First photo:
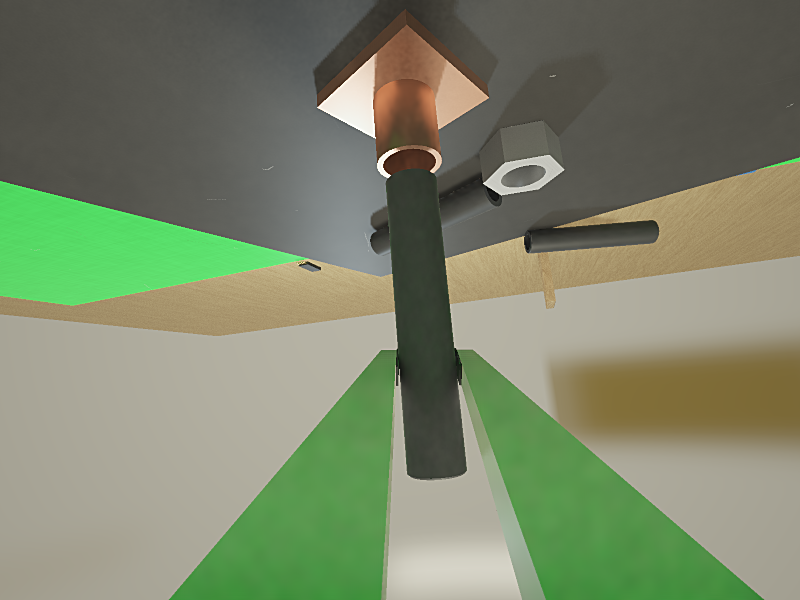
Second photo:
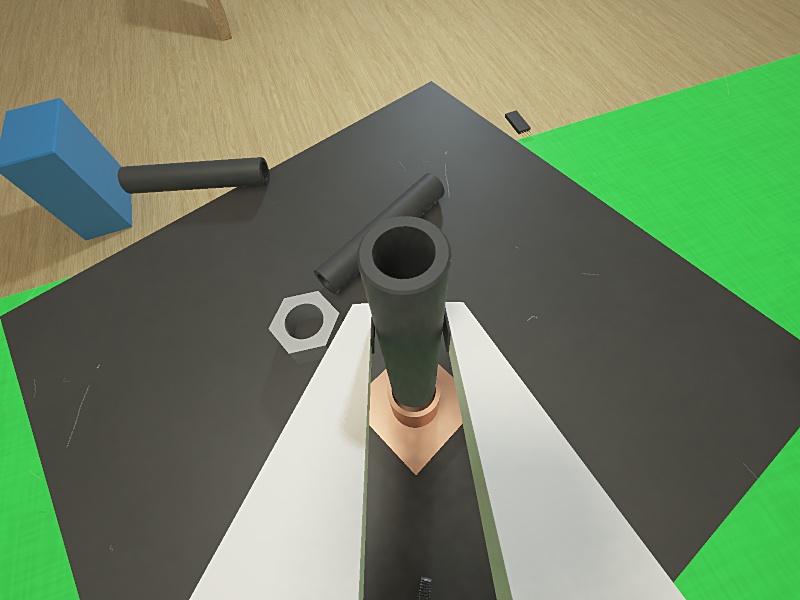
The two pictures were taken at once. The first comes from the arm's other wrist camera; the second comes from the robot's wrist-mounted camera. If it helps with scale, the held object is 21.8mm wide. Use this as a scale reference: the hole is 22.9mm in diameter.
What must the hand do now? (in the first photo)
It's lined up and straight, so slide it straight in.

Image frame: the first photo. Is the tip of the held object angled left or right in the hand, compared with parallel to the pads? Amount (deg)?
left, 4°
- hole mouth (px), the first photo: (409, 164)
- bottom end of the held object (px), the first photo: (411, 182)
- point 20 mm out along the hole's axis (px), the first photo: (413, 207)
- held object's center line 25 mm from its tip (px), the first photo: (416, 237)
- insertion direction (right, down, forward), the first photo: [-0.08, -0.98, 0.20]
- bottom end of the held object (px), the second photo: (413, 385)
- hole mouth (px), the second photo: (413, 389)
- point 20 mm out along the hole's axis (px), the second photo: (412, 378)
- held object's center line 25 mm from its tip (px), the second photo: (412, 369)
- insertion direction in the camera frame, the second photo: [0.05, 0.47, 0.88]
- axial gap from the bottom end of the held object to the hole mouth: 8 mm
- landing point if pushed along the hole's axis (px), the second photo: (413, 389)
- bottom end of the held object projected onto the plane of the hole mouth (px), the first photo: (409, 164)
